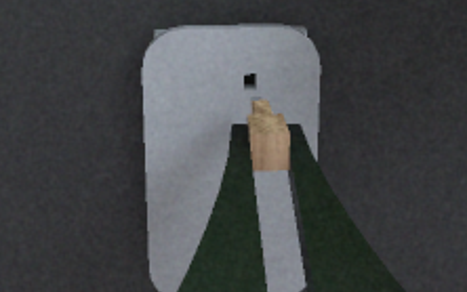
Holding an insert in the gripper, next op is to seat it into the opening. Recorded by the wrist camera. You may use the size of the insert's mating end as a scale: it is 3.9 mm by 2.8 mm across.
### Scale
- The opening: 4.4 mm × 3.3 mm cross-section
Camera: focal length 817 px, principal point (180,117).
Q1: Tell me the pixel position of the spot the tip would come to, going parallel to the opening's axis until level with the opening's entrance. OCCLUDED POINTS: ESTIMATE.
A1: (253,91)

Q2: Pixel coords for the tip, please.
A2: (256,103)

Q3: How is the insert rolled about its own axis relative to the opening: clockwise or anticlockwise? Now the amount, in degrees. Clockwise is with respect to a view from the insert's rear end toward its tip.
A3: Can't tell exactly from this view: somewhere between 20° clockwise and 17° anticlockwise. A closer look or another angle would help.

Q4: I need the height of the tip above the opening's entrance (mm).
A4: 11 mm

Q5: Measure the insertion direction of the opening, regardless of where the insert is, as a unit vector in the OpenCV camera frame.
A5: [0.00, -0.32, 0.95]

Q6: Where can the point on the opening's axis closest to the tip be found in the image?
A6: (253,93)

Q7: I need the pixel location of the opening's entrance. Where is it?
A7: (250,81)

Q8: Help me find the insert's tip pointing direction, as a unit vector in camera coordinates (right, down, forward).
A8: [0.00, -0.32, 0.95]

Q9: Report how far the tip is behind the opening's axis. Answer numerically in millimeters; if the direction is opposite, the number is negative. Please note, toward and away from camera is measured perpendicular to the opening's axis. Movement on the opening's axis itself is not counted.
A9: 3

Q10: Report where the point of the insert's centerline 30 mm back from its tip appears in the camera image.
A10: (268,143)

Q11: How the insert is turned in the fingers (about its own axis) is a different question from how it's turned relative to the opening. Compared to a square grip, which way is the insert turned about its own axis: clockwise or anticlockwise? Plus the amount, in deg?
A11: Unclear from this view: somewhere between 15° clockwise and 22° anticlockwise. A closer look or another angle would help.

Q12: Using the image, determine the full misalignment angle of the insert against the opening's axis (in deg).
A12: 0°
